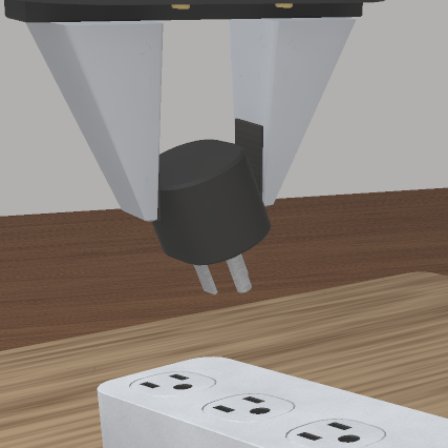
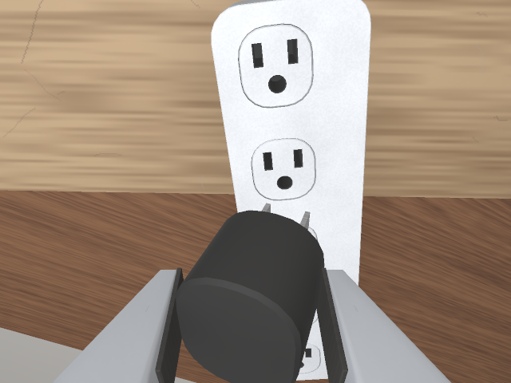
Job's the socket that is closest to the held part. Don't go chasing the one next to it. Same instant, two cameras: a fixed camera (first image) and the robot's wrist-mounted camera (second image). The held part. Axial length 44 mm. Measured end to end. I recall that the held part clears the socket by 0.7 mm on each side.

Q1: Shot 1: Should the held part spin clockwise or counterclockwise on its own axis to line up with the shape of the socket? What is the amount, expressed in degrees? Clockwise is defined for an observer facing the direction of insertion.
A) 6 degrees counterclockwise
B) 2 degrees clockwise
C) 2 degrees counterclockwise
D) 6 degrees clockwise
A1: A

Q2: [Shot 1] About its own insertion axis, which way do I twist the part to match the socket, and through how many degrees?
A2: Counterclockwise, through 6 degrees.

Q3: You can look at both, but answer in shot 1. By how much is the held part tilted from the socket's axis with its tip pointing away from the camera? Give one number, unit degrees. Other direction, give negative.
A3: +13

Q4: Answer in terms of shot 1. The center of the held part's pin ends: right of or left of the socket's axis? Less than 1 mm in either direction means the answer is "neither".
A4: Left

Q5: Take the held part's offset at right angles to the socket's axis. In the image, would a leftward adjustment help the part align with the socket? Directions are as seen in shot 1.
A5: No
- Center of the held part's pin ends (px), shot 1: [235, 286]
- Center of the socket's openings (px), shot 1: [248, 407]
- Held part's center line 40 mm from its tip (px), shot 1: [192, 173]
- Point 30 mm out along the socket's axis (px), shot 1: [242, 319]
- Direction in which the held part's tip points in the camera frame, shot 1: [0.26, 0.81, 0.52]
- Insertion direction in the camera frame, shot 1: [0.03, 0.96, 0.29]
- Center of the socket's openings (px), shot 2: [283, 170]
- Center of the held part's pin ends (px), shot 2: [286, 227]
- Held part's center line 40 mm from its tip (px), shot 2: [240, 328]
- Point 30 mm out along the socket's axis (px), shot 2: [289, 209]
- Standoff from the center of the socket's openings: 41 mm
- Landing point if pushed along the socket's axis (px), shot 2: [279, 169]
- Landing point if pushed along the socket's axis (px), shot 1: [243, 408]

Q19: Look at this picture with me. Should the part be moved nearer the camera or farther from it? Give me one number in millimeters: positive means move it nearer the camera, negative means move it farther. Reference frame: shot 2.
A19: -1 mm

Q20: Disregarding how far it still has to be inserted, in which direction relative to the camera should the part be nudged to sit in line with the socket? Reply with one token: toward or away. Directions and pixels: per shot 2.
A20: away
